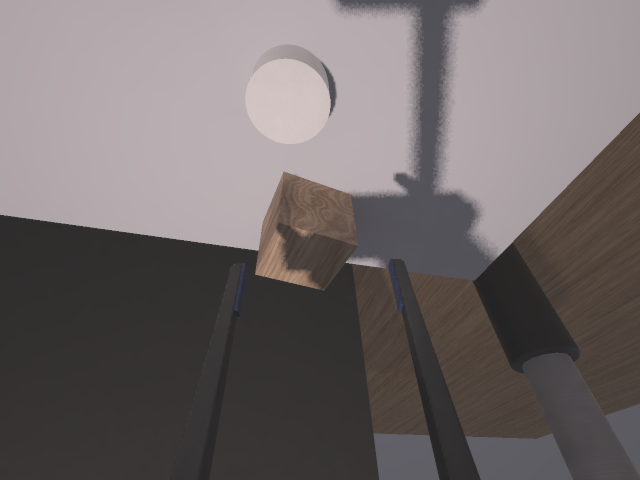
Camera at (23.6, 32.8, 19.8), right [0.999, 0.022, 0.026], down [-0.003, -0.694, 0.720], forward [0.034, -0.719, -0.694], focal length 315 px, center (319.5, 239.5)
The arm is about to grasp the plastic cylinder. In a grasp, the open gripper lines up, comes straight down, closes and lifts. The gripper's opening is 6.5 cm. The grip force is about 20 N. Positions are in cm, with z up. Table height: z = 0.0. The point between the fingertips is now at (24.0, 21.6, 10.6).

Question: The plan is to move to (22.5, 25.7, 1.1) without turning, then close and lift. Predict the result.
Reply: It's held firmly, and lifts cleanly.
